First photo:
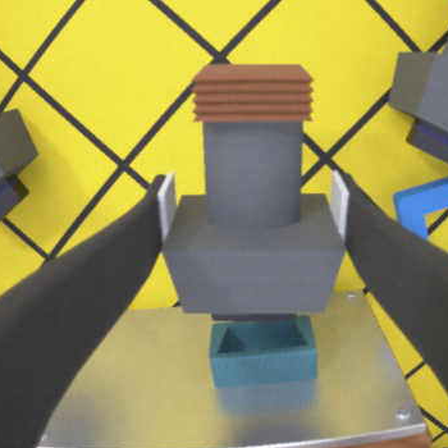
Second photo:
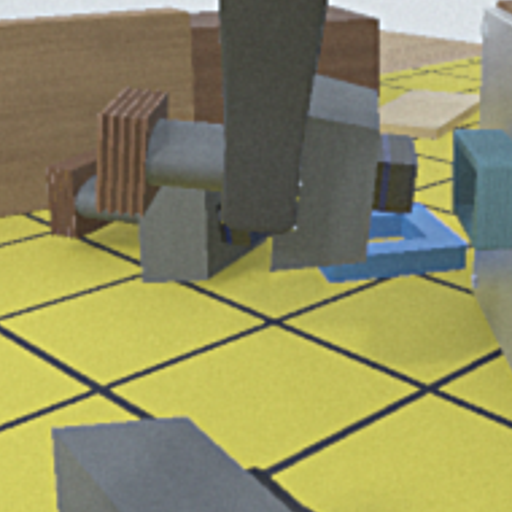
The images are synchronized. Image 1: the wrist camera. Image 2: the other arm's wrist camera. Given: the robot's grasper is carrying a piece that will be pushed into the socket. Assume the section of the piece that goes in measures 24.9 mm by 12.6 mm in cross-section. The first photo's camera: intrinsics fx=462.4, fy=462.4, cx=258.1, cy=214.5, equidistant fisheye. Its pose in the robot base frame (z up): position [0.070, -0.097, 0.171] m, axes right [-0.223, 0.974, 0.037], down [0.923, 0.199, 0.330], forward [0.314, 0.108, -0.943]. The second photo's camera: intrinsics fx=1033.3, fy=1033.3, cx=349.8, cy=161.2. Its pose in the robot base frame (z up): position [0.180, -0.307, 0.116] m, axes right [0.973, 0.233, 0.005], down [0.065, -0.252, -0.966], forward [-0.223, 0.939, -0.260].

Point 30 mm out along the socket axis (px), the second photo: (337, 189)
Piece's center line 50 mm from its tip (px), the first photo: (253, 149)
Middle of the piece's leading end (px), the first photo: (254, 309)
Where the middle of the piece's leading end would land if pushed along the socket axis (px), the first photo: (257, 342)
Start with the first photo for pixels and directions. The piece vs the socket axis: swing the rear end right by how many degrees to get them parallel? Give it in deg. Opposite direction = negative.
-5
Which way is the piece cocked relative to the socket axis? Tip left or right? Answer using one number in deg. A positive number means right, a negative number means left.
-5
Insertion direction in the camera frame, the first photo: [0.09, 0.94, 0.33]
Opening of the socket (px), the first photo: (261, 335)
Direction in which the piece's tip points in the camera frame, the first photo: [0.00, 0.91, 0.42]
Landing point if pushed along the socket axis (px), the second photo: (465, 174)
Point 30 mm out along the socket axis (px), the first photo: (253, 251)
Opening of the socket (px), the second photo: (463, 187)
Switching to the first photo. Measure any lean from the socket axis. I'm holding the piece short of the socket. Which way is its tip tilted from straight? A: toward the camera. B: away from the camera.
B
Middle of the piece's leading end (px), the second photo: (412, 175)
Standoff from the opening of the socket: 12 mm
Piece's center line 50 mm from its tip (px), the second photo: (199, 155)
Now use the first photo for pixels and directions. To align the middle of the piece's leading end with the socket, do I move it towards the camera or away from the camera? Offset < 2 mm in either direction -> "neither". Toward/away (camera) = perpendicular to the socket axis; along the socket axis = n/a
Away
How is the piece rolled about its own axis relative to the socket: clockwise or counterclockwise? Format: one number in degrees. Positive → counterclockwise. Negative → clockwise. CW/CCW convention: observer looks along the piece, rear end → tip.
-2
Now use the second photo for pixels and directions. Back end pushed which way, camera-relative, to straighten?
Toward the camera.
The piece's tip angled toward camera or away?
toward
